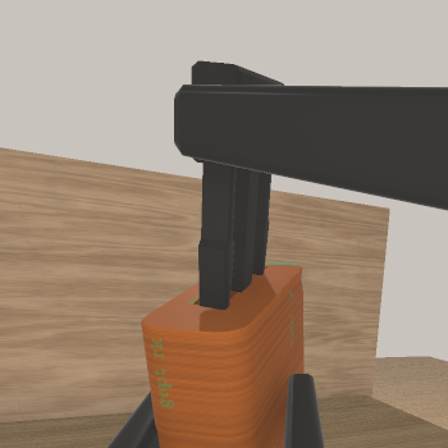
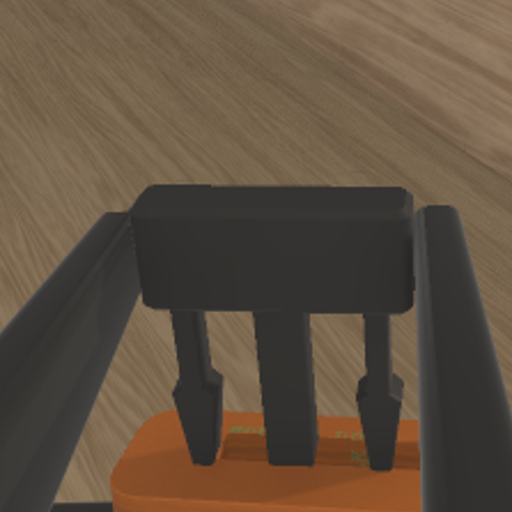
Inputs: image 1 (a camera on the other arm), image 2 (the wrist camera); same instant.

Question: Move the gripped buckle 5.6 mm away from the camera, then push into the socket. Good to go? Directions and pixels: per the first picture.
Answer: No. Tilt the gripped buckle's back end 6° left and 2° away from the camera, pivoting on its leading end. Then make that move, and slide it straight in.

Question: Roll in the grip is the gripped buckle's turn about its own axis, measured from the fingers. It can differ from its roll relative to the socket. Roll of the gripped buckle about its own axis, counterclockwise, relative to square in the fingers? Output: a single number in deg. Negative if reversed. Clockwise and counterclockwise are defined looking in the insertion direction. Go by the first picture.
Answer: -4
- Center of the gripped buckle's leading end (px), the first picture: (235, 287)
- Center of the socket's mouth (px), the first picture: (235, 282)
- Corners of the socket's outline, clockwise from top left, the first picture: (191, 304), (245, 265), (269, 266), (221, 306)
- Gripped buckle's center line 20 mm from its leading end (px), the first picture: (239, 202)
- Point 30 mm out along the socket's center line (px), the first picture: (226, 156)
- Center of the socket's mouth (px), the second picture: (329, 451)
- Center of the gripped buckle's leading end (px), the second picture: (294, 454)
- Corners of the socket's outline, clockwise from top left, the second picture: (225, 432), (443, 443), (440, 471), (212, 458)
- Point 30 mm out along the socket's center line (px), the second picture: (322, 280)
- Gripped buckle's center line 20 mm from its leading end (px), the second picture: (285, 350)
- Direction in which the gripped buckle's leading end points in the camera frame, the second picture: [0.02, 0.92, 0.40]
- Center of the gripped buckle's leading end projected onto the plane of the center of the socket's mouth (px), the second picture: (294, 457)
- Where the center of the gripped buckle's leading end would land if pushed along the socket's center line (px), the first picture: (235, 289)

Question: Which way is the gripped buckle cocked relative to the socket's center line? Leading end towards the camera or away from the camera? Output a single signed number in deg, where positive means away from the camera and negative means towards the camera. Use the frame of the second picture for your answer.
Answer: 7

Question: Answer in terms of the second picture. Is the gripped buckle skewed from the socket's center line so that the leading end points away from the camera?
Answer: Yes
